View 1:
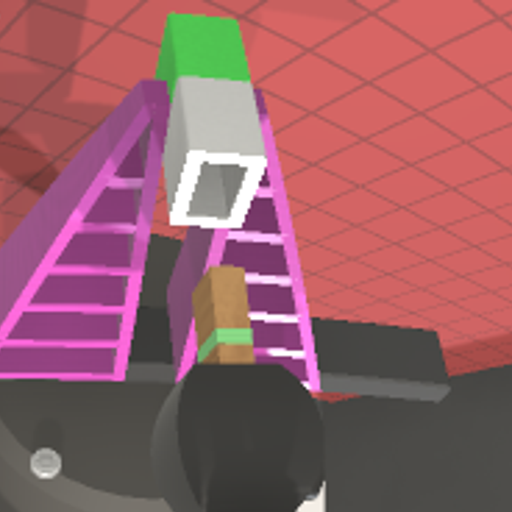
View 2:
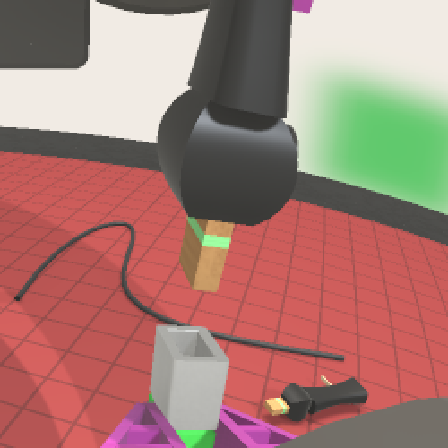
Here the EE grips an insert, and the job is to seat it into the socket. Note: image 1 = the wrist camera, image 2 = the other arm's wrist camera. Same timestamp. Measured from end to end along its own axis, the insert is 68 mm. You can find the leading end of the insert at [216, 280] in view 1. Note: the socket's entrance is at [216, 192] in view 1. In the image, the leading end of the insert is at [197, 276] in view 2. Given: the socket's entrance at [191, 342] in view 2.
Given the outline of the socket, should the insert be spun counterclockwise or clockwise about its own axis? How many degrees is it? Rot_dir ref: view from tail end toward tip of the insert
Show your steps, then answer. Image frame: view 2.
Across its tip, its midline runs from [185, 275] to [208, 277]
Matched to the socket, that would run from [185, 275] to [208, 277]
So it's rolled about 0°
Answer: 0°
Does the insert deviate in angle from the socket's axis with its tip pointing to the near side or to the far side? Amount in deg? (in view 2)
far side, 10°
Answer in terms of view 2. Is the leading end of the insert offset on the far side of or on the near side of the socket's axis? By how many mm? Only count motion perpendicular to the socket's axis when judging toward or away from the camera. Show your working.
View 2: tip at [197, 276], socket at [191, 342]
View 1: tip at [216, 280], socket at [216, 192]
Let g be the gap along the axis, d the offset away from view 2's camera, and s the offset to the right in view 2
s ≈ -0.3 mm
In view 2 it looks 9.6 mm out along the axis: 0.93 g + 0.37 d = 9.6
In view 1 it looks 9.6 mm out along the axis: 0.8 g - 0.5 d + 0.33 s = 9.6
Solving: g = 11.0 mm, d = -1.8 mm
Answer: near side, 1.8 mm
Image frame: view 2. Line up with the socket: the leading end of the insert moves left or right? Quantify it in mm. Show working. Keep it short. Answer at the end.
Tip at [197, 276], socket at [191, 342]
Gap along the axis ≈ 11.1 mm
Pushed straight in, it lands at [188, 346]
Its miss has a component of 2.1 px left
Scale that way ≈ 6.45 px/mm
Offset = 2.1 / 6.45 = 0.3 mm
Answer: right, 0.3 mm
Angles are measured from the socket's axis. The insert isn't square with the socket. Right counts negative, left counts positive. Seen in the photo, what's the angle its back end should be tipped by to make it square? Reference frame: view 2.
6°
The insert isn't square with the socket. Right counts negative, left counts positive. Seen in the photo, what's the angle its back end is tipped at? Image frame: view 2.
-6°
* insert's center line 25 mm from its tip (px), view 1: [237, 507]
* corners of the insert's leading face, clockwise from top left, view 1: [209, 265], [242, 266], [222, 292], [192, 292]
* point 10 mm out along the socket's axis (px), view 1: [226, 264]
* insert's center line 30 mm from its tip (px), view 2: [238, 72]
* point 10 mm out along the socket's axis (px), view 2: [198, 280]
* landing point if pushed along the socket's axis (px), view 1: [206, 199]
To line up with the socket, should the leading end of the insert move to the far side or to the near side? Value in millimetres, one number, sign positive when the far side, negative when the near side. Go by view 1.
-1.3
